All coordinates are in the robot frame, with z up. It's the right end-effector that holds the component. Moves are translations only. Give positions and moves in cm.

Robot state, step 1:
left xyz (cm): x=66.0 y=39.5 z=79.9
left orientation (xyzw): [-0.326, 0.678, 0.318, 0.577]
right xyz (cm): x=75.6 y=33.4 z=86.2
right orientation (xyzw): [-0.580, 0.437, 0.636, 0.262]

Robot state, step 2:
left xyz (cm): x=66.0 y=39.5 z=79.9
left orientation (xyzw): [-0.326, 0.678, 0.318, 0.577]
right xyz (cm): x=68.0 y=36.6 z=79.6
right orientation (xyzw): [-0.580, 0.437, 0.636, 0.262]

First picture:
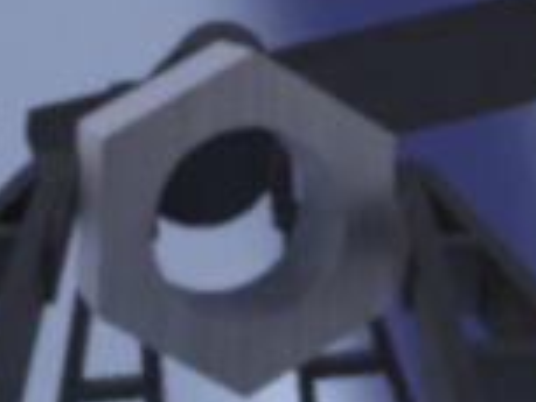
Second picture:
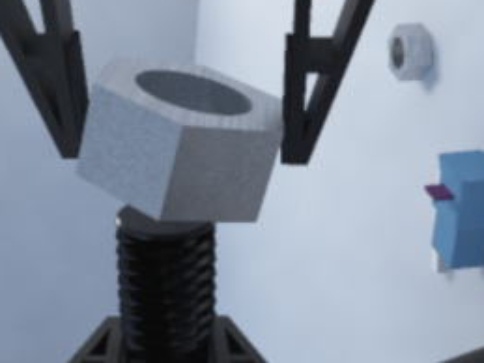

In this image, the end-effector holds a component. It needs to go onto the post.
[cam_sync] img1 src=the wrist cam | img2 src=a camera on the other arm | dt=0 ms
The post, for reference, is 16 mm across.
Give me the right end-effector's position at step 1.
x=75.6 y=33.4 z=86.2
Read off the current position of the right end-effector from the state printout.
x=68.0 y=36.6 z=79.6
